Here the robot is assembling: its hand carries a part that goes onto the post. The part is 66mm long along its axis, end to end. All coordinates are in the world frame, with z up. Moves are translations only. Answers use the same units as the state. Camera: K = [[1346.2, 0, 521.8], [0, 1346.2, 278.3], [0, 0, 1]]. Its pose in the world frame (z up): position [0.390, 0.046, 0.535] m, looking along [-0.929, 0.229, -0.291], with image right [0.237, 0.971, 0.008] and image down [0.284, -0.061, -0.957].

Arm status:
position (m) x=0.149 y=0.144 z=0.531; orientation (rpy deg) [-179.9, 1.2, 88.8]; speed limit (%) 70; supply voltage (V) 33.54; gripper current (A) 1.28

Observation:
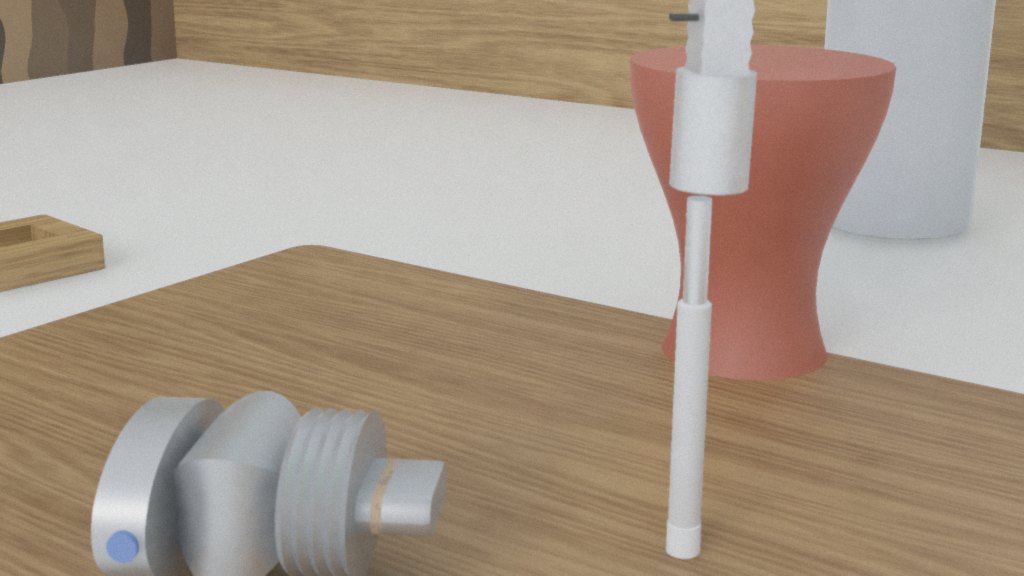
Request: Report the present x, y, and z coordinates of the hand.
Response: x=0.149 y=0.144 z=0.531

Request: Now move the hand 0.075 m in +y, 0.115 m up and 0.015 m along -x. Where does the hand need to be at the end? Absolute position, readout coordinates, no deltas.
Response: x=0.134 y=0.219 z=0.646

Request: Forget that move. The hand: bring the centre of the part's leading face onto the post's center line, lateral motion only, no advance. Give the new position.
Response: x=0.115 y=0.156 z=0.531

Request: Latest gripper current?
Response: 1.28 A
